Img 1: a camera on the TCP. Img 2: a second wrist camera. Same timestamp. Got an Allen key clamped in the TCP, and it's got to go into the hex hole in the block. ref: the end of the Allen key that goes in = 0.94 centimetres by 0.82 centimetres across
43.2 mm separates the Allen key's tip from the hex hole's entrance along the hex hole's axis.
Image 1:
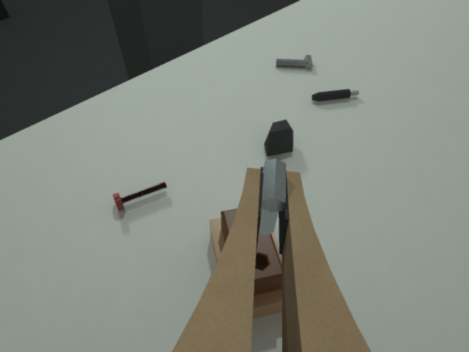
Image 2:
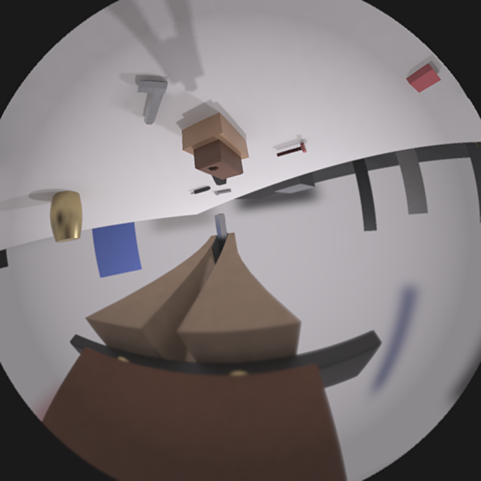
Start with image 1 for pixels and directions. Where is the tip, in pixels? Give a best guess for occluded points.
[265, 227]
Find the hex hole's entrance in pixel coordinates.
[260, 261]
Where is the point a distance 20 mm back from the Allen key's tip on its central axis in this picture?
[269, 203]
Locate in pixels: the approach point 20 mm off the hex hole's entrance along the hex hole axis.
[263, 245]
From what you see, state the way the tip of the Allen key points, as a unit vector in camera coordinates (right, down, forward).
[-0.02, 0.63, 0.78]
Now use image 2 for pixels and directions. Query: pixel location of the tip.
[219, 214]
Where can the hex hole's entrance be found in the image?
[213, 168]
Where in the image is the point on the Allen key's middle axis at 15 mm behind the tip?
[221, 231]
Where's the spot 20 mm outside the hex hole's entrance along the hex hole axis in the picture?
[215, 189]
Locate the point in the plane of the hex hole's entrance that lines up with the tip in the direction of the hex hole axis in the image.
[213, 167]
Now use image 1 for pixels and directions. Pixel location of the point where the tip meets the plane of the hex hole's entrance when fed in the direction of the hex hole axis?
[258, 265]
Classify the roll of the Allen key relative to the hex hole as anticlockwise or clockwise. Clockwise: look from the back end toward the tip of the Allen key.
clockwise
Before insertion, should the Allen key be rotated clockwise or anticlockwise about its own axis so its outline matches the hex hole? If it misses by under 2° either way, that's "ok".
anticlockwise
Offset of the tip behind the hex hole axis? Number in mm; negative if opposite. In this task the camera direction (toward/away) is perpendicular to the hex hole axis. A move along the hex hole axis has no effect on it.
-3
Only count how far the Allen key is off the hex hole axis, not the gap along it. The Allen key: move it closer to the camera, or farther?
Farther
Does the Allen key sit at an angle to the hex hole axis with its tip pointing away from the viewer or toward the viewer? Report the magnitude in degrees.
0.0°
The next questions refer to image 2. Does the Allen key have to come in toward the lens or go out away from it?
out
